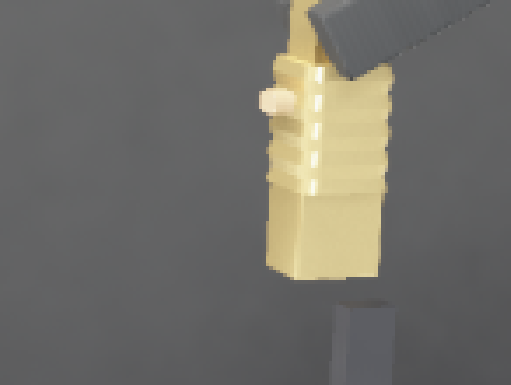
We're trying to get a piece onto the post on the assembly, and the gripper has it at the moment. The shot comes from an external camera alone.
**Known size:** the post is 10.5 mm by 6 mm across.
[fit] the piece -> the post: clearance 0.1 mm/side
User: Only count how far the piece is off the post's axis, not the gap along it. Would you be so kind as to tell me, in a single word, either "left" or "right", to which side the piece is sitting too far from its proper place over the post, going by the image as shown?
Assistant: left
